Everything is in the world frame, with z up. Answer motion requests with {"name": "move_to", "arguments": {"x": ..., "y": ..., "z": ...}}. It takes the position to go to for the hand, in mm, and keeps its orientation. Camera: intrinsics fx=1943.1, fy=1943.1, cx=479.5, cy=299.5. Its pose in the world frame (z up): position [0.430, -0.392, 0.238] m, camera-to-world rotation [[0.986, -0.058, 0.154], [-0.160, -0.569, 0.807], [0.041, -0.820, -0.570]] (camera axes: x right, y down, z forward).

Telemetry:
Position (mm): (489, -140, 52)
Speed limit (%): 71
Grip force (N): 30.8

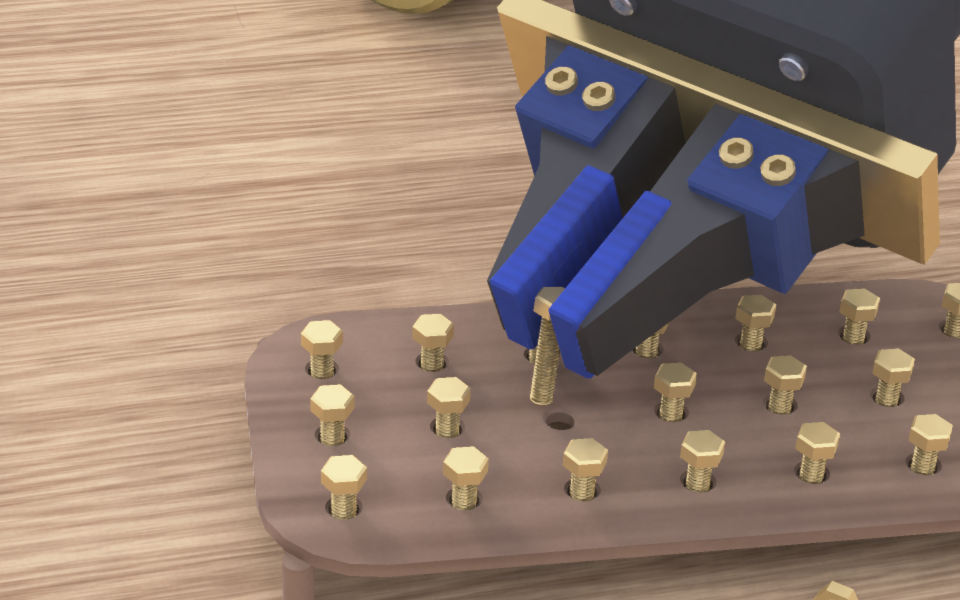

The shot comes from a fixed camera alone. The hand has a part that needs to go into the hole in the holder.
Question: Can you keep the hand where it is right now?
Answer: {"name": "move_to", "arguments": {"x": 489, "y": -140, "z": 52}}

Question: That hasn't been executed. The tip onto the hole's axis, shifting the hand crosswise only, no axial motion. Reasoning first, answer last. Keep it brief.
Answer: Now at (489, -140, 52)
Move by (3, -3, 0)
x: 489 + 3 = 492
y: -140 - 3 = -143
z: 52 + 0 = 52
Final answer: {"name": "move_to", "arguments": {"x": 492, "y": -143, "z": 52}}

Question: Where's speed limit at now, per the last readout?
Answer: 71%
